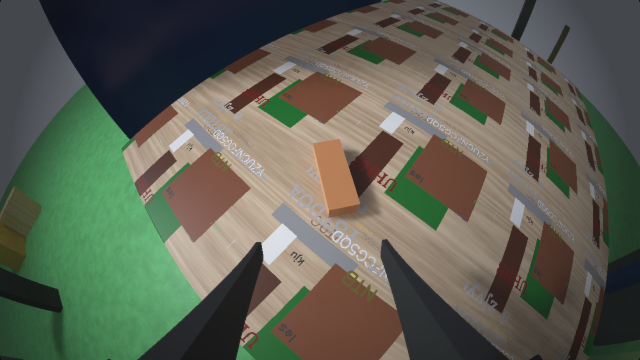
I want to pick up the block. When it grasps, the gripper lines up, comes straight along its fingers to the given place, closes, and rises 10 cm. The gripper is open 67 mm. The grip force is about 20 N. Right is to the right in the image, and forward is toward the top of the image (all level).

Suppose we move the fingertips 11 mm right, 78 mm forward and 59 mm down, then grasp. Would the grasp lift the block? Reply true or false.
false

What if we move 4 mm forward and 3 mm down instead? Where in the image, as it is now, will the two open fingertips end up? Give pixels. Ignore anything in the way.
(264, 245) and (379, 242)

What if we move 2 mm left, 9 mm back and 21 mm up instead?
(245, 258) and (388, 256)

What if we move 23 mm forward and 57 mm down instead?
(282, 238) and (363, 236)

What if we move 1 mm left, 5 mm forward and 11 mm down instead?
(266, 245) and (374, 243)

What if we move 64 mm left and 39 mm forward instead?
(184, 188) and (273, 187)

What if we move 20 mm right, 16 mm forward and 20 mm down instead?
(301, 234) and (401, 230)

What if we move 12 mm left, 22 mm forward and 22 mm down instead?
(257, 225) and (354, 223)

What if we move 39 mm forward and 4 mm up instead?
(266, 186) and (375, 183)
